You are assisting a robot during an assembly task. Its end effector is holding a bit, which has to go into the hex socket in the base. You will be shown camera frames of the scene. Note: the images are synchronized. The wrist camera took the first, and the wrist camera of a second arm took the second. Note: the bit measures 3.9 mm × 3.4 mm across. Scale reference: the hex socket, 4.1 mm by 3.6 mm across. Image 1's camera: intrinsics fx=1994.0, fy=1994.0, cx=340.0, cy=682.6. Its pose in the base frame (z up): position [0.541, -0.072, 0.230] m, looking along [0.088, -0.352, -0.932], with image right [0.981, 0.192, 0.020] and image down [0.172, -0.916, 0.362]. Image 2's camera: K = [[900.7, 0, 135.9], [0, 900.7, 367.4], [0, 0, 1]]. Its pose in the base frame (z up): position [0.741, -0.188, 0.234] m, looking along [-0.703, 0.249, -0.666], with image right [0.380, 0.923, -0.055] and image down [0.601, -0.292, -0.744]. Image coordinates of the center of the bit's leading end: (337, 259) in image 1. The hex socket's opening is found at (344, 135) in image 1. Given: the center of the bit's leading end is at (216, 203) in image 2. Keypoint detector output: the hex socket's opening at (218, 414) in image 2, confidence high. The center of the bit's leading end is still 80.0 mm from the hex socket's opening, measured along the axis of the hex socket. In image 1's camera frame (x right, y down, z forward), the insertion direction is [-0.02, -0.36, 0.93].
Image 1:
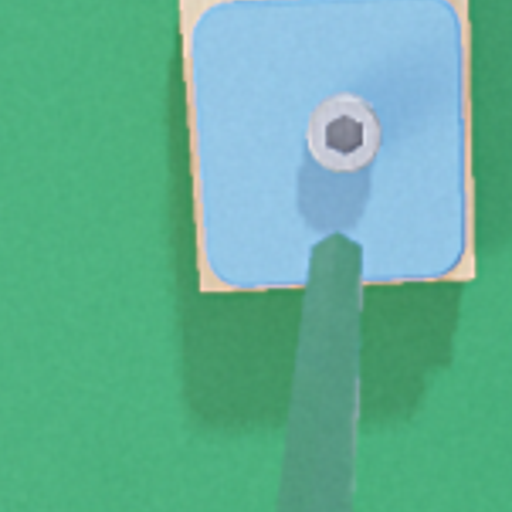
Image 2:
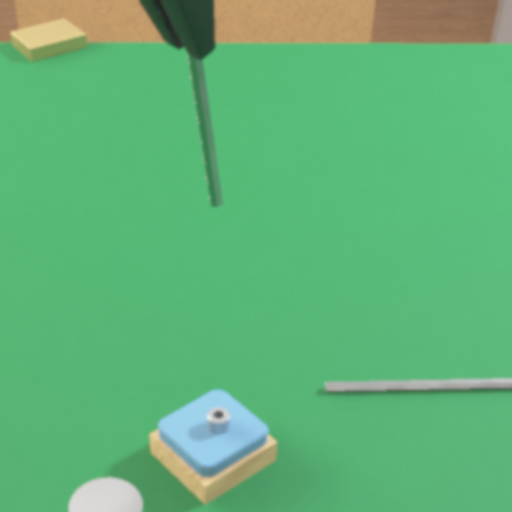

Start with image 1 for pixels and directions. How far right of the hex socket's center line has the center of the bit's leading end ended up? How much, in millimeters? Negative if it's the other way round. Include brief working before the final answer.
Tip at (337, 259), hex socket at (344, 135)
Gap along the axis ≈ 80.0 mm
Pushed straight in, it lands at (322, 130)
Its miss has a component of 22.0 px left
Scale that way ≈ 9.81 px/mm
Offset = 22.0 / 9.81 = 2.2 mm
Final answer: -2.2
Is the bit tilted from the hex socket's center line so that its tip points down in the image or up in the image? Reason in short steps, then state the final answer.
Tip at (337, 259)
30 mm back along its center line: (322, 429)
If it were straight, that would be at (348, 357)
The difference has a component of 72.9 px down in the image
At about 19.37 px/mm, that's 72.9 / 19.37 = 3.8 mm
Its rear end leans asin(3.8 / 30) = 7° that way, so its tip points up in the image
Final answer: up
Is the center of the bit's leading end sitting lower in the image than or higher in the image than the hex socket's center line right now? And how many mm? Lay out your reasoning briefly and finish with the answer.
Tip at (337, 259), hex socket at (344, 135)
Gap along the axis ≈ 80.0 mm
Pushed straight in, it lands at (322, 130)
Its miss has a component of 4.8 px up in the image
Scale that way ≈ 10.13 px/mm
Offset = 4.8 / 10.13 = 0.5 mm
Final answer: higher, 0.5 mm
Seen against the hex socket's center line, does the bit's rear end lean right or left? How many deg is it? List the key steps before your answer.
Tip at (337, 259)
30 mm back along its center line: (322, 429)
If it were straight, that would be at (348, 357)
The difference has a component of 25.9 px left
At about 19.67 px/mm, that's 25.9 / 19.67 = 1.3 mm
Its rear end leans asin(1.3 / 30) = 2° that way, so its tip points right
Final answer: left, 2°
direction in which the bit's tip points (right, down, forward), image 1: [0.02, -0.48, 0.88]
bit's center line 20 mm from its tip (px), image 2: (207, 140)
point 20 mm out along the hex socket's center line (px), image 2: (219, 370)
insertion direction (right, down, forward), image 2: [0.06, 0.74, 0.67]
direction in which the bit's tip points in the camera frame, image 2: [0.18, 0.71, 0.68]
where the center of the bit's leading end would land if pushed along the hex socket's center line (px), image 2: (215, 410)
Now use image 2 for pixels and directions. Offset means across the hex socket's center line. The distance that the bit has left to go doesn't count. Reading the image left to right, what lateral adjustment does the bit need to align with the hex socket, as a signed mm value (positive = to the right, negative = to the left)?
+1.0 mm
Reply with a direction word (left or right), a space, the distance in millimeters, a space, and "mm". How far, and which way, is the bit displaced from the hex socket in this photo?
left 1.0 mm
